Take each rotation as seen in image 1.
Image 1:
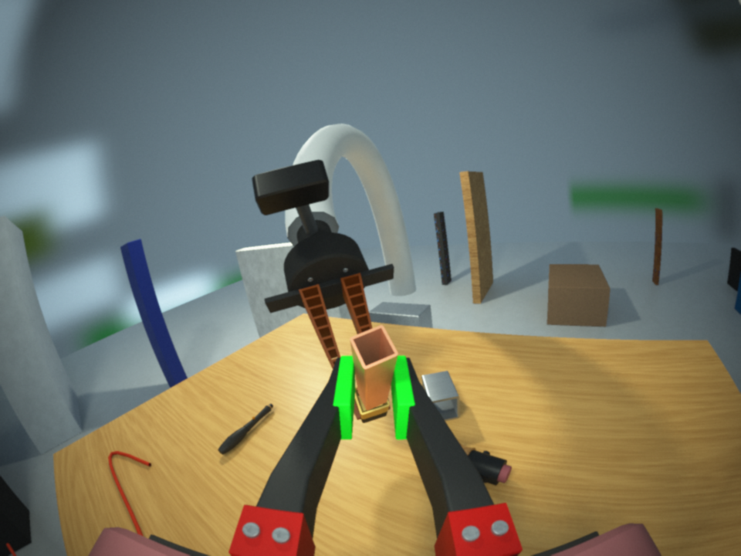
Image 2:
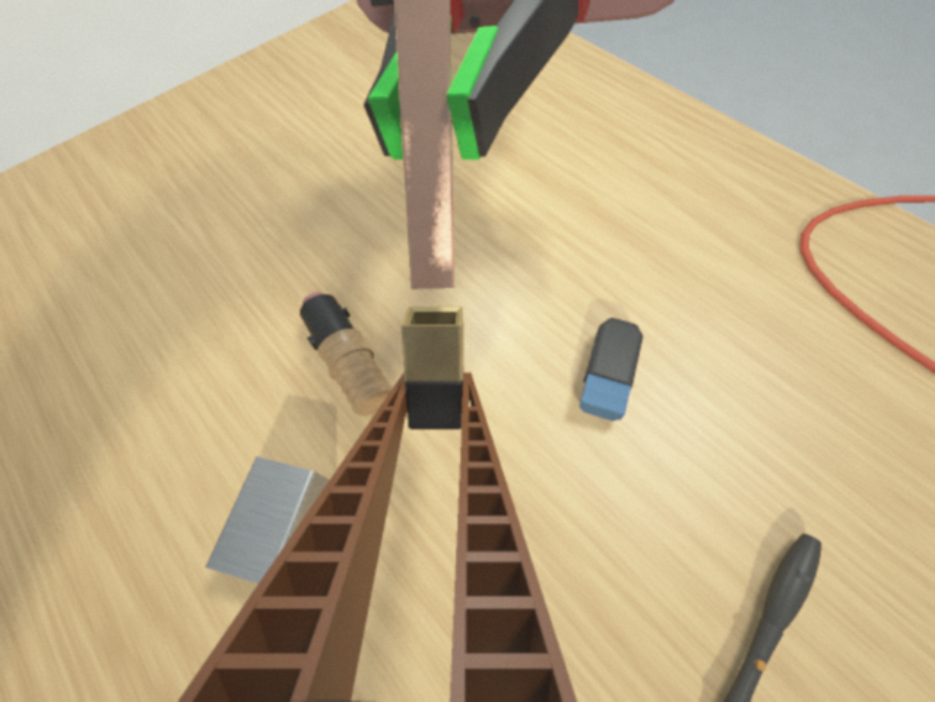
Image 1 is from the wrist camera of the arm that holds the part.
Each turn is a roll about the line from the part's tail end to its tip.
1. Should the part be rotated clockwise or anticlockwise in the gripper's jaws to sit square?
Clockwise
